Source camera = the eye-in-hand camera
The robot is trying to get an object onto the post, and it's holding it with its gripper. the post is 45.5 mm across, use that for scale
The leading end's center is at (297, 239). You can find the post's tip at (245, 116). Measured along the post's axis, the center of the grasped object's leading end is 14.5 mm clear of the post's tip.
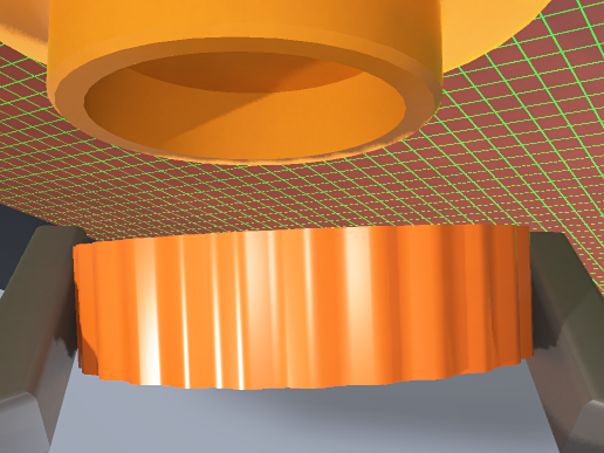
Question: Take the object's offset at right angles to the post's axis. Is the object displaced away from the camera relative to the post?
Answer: Yes

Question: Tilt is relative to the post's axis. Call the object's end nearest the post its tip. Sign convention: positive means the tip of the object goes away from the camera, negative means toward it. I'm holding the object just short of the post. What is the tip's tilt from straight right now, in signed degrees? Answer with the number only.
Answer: -8

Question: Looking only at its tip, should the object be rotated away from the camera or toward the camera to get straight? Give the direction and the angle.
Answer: Away from the camera, 8°

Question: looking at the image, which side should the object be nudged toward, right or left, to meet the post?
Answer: left

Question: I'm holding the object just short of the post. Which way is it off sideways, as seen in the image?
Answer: Right.

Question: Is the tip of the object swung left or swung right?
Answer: It's swung left.

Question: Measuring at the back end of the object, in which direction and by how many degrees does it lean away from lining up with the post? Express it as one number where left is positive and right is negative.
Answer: -3°

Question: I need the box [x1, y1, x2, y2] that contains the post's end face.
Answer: [55, 37, 433, 165]

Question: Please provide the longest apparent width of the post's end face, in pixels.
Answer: 378

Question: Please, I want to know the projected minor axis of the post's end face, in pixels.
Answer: 128

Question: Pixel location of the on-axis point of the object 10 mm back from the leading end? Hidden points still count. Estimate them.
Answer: (301, 324)

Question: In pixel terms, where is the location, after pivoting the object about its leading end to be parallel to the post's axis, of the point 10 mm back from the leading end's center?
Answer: (297, 324)

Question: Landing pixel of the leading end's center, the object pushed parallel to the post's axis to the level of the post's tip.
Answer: (298, 118)
